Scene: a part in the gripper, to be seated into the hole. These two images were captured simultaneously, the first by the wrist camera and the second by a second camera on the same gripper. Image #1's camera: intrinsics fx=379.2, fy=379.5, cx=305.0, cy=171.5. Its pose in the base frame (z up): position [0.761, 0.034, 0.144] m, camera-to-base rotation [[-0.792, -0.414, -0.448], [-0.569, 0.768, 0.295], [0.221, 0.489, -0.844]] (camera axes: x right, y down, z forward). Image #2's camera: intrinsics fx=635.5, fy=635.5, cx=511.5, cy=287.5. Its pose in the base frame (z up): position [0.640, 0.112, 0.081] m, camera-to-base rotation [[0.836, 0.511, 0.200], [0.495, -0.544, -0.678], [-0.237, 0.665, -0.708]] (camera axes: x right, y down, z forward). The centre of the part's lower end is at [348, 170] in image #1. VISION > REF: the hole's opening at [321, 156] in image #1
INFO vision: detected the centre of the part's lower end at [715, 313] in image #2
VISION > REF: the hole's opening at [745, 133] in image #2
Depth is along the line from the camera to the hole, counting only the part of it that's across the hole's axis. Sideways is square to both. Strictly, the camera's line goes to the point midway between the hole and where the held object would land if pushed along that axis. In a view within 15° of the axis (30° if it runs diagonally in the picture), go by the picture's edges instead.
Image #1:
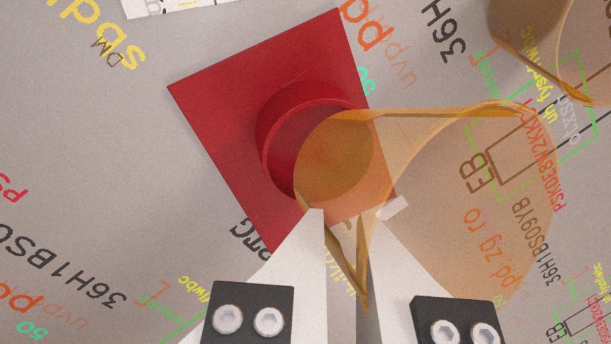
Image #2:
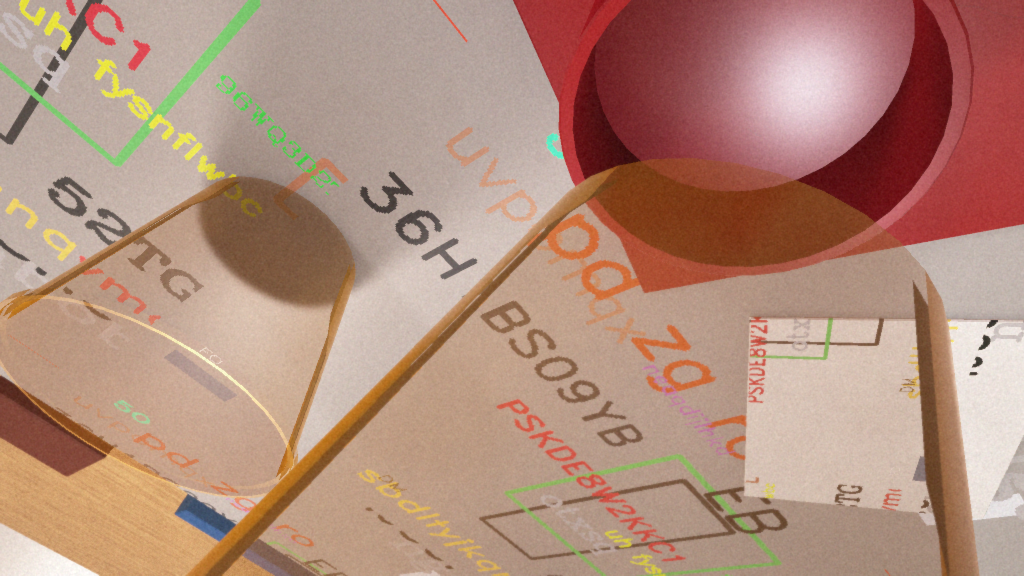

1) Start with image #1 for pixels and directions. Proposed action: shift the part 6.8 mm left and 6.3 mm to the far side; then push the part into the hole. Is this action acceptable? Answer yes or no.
No. Tilt the part's tail end 18° left, pivoting on its leading end. Then make that move, and guide it straight in.
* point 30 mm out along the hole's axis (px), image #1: [340, 190]
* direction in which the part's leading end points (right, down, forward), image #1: [-0.46, -0.29, 0.84]
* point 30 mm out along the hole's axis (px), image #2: [751, 259]
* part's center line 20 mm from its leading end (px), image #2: [662, 448]
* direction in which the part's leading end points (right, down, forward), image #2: [0.46, -0.73, 0.50]
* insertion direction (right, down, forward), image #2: [0.24, -0.67, 0.71]
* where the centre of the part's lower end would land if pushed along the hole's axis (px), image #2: [717, 182]
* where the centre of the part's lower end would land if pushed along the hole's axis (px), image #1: [327, 139]
